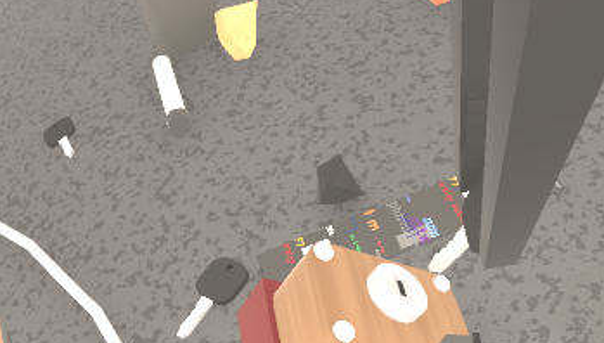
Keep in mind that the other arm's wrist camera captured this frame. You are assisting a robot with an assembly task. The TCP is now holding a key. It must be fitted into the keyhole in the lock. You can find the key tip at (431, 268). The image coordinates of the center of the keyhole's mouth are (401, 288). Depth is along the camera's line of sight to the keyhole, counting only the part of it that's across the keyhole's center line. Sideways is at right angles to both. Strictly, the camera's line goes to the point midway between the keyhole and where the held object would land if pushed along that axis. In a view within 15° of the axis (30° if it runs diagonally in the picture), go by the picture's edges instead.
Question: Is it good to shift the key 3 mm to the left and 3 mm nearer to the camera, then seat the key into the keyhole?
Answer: Not yet. Tilt the key's tail end 12.5° further from the camera, pivoting on its tip. Then make that move, and slide it straight in.

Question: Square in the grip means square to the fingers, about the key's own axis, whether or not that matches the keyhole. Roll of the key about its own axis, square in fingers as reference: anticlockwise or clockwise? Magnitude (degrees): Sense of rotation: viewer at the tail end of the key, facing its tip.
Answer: Can't tell exactly from this view: somewhere between 29.0° clockwise and 11.0° anticlockwise. A closer look or another angle would help.

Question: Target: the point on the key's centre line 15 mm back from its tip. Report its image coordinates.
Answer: (456, 245)

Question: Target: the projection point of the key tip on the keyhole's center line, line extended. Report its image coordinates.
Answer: (422, 266)

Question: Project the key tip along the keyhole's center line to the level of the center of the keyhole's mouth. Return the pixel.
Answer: (410, 290)

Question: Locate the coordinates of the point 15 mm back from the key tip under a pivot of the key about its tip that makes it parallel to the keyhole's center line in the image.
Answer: (459, 240)
